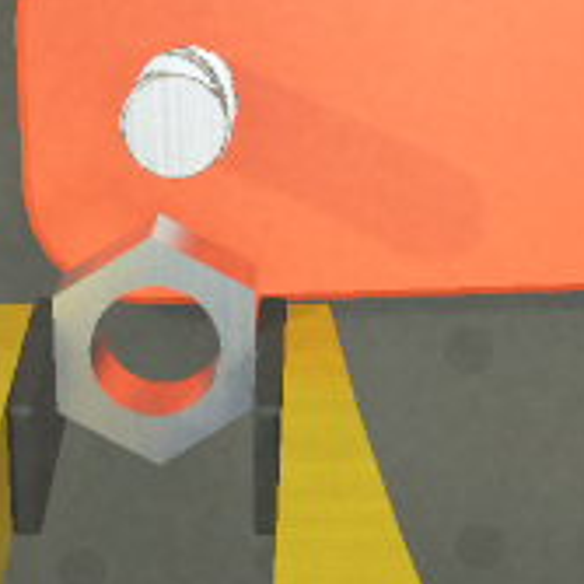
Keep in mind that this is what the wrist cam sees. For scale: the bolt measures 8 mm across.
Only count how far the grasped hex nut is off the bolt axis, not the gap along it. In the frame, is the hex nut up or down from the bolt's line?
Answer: It's down from the line in the frame.
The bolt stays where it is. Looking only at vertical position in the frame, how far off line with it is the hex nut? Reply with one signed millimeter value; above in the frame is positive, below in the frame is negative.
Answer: -11.1 mm
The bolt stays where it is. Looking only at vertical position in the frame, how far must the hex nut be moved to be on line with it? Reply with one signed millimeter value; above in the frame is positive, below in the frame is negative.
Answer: +11.1 mm
